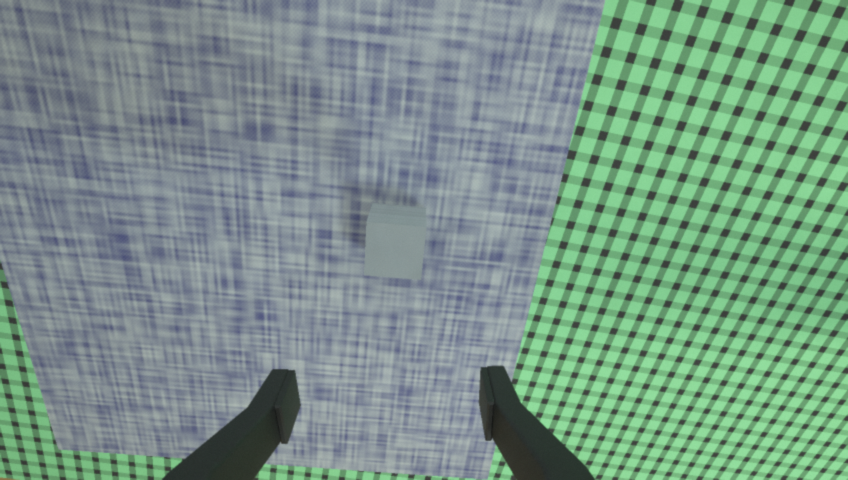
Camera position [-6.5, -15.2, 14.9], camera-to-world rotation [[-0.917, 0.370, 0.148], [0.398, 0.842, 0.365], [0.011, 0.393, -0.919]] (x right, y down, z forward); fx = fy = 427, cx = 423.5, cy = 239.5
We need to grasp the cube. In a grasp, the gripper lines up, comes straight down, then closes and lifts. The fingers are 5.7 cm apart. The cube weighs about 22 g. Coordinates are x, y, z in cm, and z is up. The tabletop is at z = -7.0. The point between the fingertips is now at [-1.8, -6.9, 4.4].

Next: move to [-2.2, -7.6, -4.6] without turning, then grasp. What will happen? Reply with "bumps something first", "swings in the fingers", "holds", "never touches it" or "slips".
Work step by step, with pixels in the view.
Open fingertips: [344, 247] and [458, 246]
Their height above the table: 2.4 cm
Way in: clear.
The fingers overlap it by 0.5 cm from their tips.
Width at the pads: 2.9 cm
Once gripped, the pads press on it head-on.
Weight: about 22 g
Center of mass: [395, 240], 0.0 cm horizontally from the middle of where it's gripped
The pads can hold that.
Answer: holds

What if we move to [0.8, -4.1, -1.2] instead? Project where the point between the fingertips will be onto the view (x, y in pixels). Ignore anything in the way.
[371, 361]

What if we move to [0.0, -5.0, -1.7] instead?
[379, 333]
